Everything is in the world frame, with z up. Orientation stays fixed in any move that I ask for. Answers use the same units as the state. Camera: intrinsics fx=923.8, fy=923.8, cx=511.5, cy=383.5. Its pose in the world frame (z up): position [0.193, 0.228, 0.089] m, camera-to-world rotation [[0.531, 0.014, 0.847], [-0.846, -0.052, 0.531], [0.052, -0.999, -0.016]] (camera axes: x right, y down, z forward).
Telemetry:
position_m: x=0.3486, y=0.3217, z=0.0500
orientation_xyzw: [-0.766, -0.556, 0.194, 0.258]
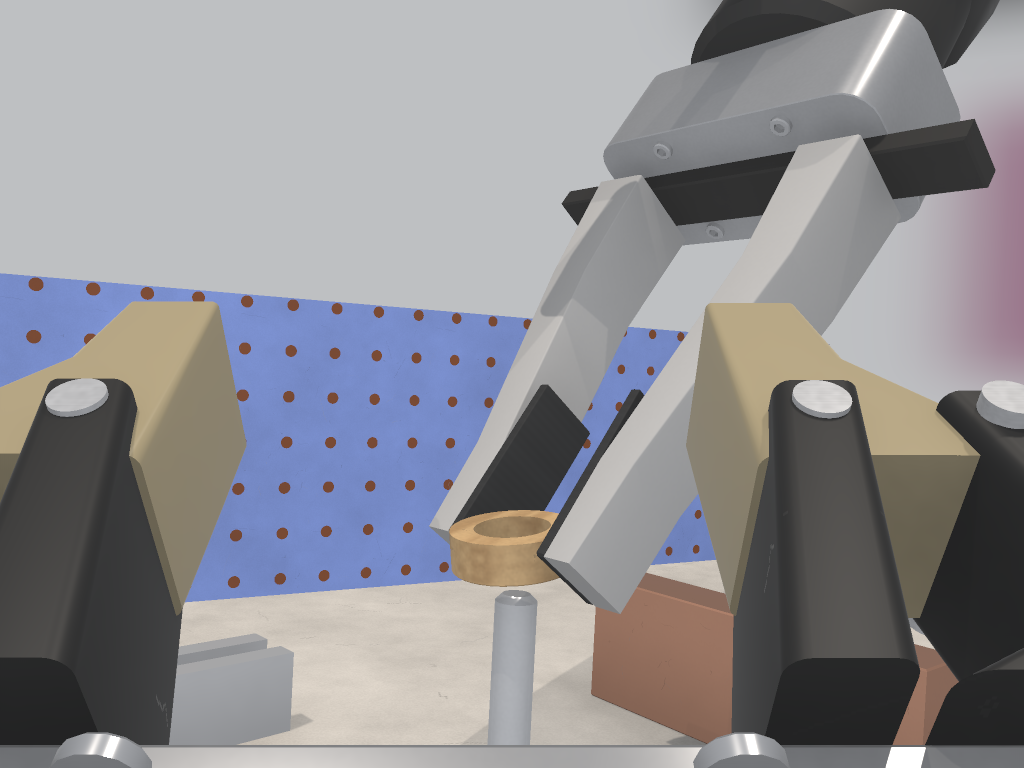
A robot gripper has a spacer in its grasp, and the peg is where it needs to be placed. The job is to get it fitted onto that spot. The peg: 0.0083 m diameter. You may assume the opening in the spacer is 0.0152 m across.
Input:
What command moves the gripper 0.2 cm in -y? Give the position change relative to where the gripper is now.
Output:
x=0.0000, y=-0.0020, z=0.0000

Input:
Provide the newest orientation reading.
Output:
[-0.766, -0.556, 0.194, 0.258]

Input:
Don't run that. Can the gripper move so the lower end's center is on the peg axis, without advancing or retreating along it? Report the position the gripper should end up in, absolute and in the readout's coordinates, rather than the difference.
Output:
x=0.3477, y=0.3203, z=0.0500
